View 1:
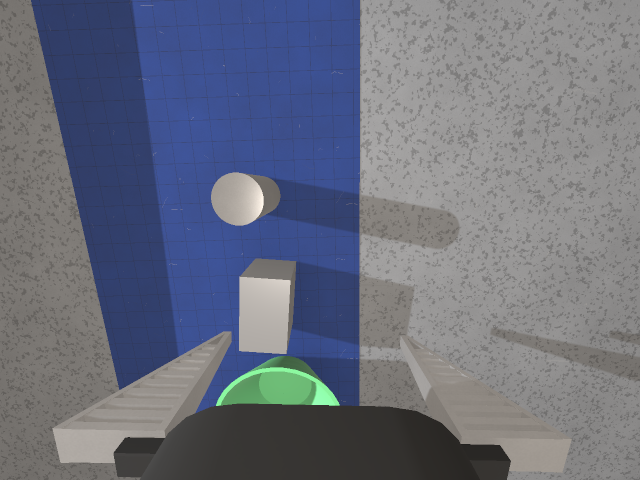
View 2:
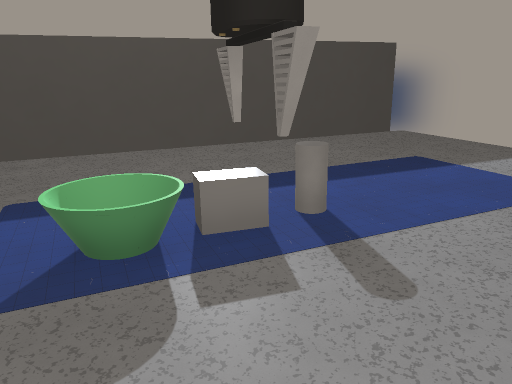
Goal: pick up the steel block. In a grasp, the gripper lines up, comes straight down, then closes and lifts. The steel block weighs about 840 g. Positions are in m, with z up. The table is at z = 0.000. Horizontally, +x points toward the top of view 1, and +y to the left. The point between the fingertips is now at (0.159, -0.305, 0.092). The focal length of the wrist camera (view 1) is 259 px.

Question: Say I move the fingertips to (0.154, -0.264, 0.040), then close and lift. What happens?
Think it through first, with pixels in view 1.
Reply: Open fingertips: (201, 304) and (326, 307)
Their height above the table: 0.040 m
Way in: clear.
The fingers overlap it by 0.008 m from their tips.
Width at the pads: 0.037 m
Once gripped, the pads press on it head-on.
Weight: about 840 g
Center of mass: (269, 302), 0.005 m horizontally from the middle of where it's gripped
The pads can hold that.
Answer: It's held firmly, and lifts cleanly.
